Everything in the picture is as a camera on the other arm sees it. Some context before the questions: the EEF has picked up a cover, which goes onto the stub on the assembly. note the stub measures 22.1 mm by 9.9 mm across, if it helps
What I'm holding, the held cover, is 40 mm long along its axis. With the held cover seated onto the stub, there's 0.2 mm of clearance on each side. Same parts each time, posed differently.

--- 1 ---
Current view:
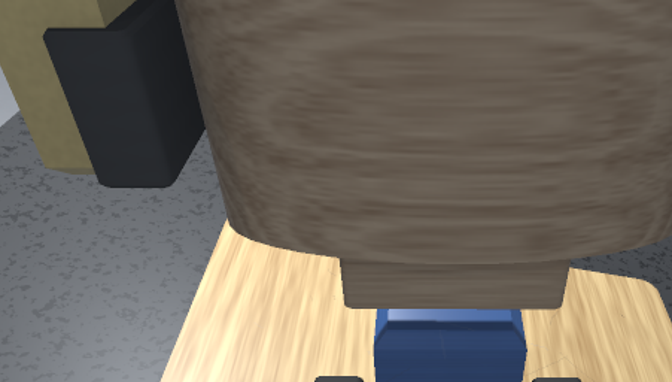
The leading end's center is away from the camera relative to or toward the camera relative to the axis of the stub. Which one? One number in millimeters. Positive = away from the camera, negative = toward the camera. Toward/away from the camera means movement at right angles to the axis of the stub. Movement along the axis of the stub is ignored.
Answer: 0.0
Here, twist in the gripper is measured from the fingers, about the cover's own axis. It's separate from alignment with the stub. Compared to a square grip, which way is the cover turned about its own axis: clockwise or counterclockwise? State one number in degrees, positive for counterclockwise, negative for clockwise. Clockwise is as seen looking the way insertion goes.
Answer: 0
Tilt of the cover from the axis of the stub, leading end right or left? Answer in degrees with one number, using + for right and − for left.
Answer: 0
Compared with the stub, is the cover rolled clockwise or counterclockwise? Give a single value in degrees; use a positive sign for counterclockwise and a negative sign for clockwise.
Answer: 0
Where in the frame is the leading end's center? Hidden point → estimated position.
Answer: (451, 273)
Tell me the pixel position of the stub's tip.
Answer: (449, 316)

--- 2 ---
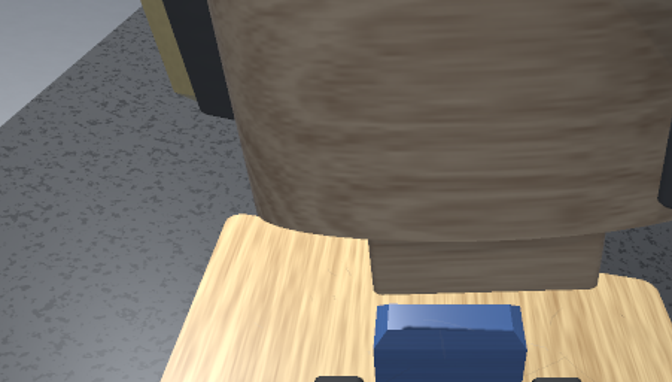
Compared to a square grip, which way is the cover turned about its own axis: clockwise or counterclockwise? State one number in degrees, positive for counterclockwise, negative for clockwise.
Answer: 31
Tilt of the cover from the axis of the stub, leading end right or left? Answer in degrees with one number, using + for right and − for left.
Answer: 3
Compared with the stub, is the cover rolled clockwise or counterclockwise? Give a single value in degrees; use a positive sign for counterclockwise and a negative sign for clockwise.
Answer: 0
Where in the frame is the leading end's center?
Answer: (481, 259)
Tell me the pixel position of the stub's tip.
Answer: (449, 316)

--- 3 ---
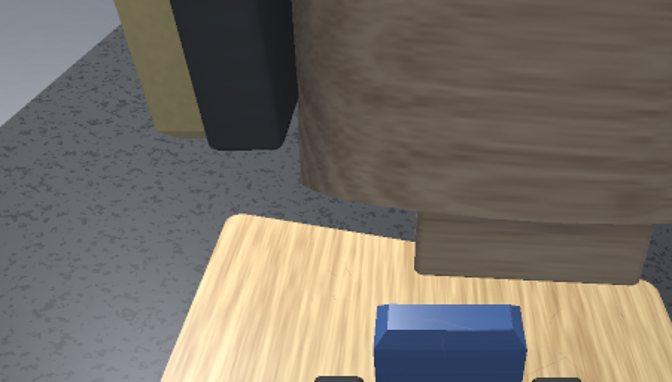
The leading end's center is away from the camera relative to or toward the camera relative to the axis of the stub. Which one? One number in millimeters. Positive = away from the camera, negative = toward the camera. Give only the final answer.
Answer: 1.3
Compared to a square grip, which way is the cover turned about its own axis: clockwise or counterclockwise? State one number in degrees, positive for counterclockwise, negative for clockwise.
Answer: 0
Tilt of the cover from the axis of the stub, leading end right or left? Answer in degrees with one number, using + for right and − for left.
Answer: -2
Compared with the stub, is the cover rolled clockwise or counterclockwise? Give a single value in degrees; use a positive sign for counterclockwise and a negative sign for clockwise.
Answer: 0
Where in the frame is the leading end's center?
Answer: (519, 254)
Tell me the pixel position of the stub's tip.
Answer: (449, 316)

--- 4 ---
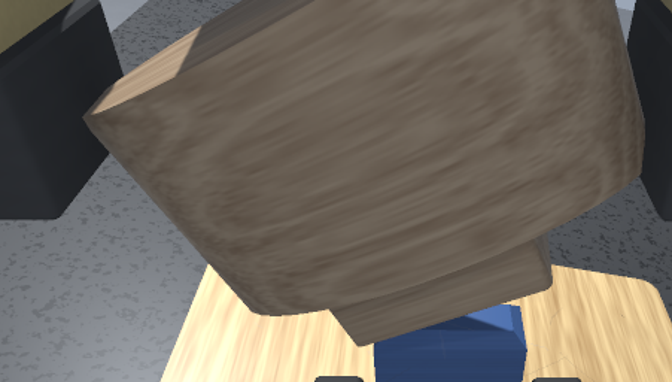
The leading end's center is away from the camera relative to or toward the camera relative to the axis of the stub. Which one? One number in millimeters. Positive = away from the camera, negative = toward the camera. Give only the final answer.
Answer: -0.2
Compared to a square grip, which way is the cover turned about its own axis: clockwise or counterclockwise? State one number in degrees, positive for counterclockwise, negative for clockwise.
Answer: -4
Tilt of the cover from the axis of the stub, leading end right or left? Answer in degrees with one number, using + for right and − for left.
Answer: 26
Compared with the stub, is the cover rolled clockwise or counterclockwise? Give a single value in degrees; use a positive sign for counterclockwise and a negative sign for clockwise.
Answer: -4
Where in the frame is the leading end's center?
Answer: (451, 281)
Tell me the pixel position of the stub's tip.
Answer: (449, 316)

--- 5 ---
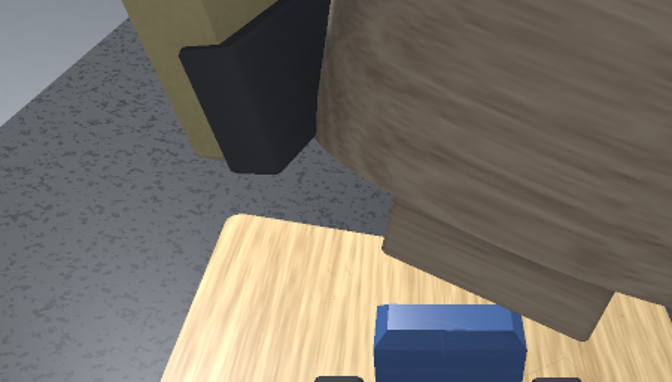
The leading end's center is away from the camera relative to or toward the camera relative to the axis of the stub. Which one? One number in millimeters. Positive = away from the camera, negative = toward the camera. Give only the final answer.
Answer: -1.5
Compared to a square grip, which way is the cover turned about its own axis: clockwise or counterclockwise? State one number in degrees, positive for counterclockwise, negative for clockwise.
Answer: 3
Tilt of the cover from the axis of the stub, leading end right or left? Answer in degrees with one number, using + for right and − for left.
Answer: -14
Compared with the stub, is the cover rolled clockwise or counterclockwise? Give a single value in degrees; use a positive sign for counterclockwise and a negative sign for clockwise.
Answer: -22
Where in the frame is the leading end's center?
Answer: (497, 269)
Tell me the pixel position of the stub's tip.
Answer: (449, 316)

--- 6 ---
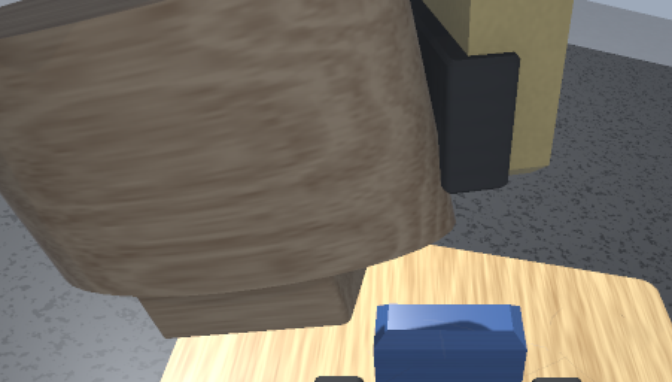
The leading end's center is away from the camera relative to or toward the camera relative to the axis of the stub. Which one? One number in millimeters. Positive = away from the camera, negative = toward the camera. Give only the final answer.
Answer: 4.2
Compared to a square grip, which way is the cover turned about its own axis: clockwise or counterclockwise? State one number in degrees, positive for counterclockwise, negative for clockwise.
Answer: -21
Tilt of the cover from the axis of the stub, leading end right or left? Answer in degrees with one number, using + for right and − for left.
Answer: 12
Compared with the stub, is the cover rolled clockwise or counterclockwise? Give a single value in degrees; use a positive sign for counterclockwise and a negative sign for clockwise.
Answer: -7
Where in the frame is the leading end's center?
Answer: (269, 295)
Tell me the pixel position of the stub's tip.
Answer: (449, 316)

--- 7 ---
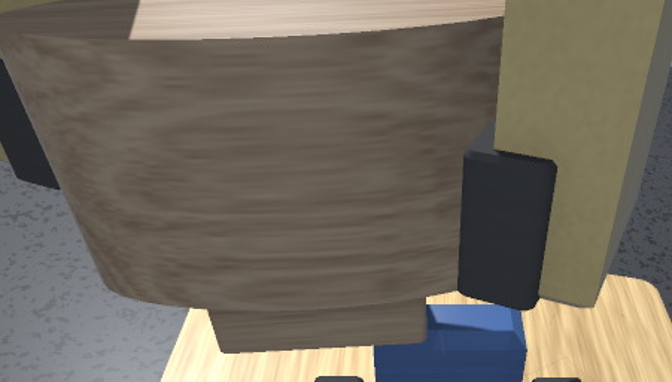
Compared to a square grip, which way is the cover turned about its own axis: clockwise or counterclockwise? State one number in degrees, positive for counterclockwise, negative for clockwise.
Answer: 28
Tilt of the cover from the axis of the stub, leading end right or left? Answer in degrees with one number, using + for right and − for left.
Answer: 1
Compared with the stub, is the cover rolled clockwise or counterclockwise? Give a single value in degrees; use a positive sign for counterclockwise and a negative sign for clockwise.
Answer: 4
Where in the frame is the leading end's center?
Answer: (326, 312)
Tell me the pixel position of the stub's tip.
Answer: (449, 316)

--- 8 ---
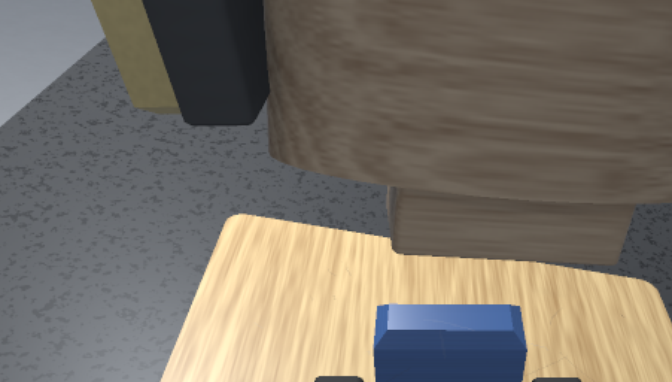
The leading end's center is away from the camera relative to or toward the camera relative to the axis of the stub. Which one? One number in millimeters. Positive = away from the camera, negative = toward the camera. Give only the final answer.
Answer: 0.7
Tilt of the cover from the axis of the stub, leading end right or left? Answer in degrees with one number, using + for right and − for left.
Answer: -5
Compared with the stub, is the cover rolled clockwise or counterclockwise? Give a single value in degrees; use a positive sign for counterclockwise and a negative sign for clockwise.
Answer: 5
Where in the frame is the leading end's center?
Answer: (496, 232)
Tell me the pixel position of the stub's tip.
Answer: (449, 316)
